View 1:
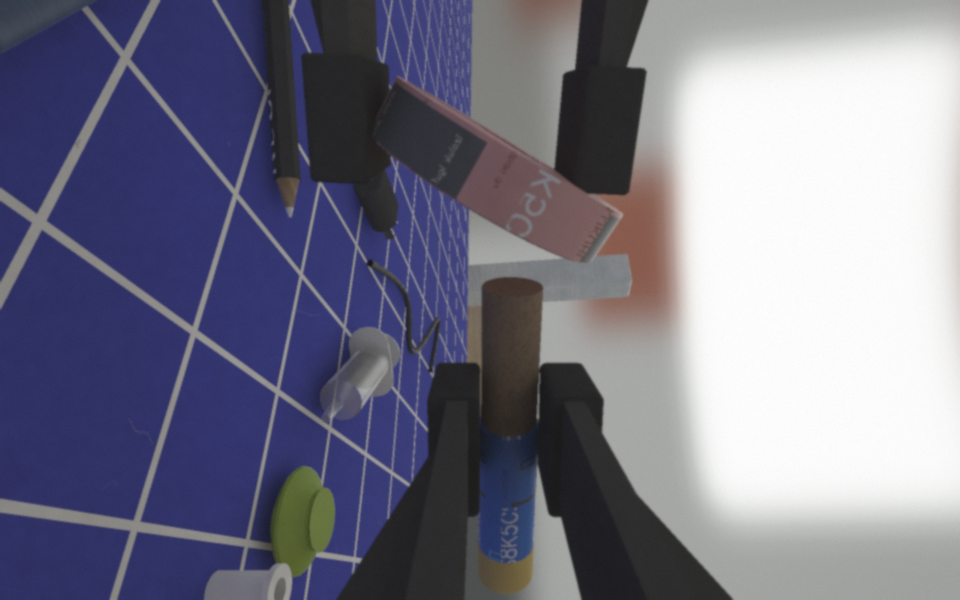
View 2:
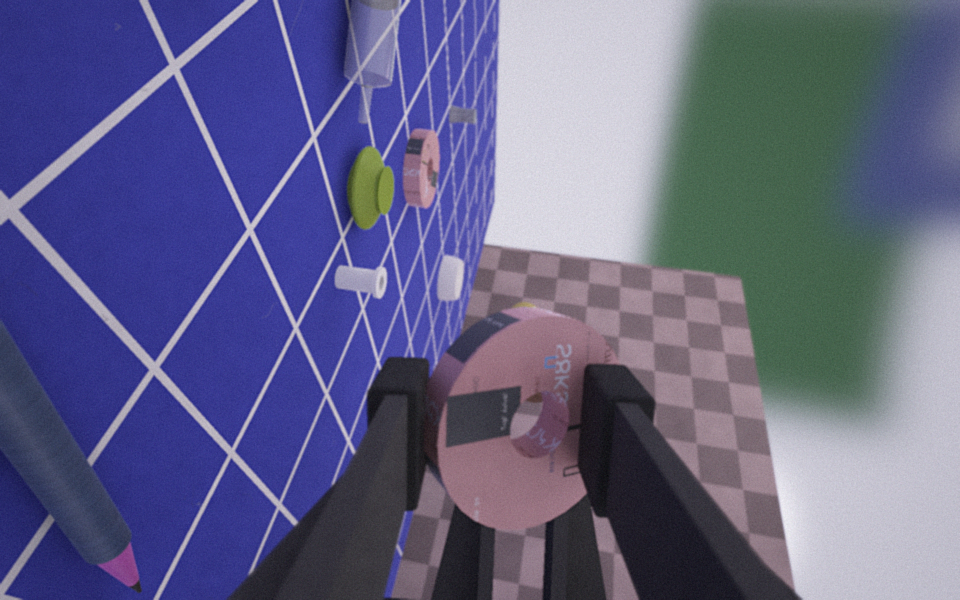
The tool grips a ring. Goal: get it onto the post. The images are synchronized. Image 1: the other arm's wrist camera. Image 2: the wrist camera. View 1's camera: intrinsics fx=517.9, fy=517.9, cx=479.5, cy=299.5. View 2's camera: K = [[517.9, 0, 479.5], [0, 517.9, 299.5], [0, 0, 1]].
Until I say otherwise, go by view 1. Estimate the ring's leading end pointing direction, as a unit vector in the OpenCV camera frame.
[-0.50, 0.81, 0.30]

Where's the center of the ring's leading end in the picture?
(484, 195)

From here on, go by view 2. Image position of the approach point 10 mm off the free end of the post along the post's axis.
(537, 393)

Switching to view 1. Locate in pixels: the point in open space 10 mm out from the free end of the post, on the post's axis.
(513, 241)

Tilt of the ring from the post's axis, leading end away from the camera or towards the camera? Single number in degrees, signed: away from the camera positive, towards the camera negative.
-1.7

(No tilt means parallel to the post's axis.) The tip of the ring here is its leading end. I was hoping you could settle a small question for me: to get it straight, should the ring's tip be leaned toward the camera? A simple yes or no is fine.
No

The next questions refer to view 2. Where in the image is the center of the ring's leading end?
(515, 408)

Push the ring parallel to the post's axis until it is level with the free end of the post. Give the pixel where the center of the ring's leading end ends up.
(513, 381)

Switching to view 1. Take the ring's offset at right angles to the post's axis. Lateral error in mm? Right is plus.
-6 mm

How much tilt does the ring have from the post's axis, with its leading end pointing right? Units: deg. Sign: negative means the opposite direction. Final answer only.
-29.9

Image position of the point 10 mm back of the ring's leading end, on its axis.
(510, 150)

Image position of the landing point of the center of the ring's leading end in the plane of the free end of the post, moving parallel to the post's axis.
(484, 287)

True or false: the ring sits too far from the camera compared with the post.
False

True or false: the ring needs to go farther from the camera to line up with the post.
True

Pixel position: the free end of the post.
(512, 286)

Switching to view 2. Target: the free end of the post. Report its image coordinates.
(535, 380)

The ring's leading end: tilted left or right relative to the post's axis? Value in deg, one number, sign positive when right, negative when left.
-29.5

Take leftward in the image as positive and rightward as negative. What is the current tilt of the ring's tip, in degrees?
29.5°

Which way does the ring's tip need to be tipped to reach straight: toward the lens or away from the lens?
Away from the lens, by 5.0°.

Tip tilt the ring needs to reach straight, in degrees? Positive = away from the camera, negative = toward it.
+5.0°
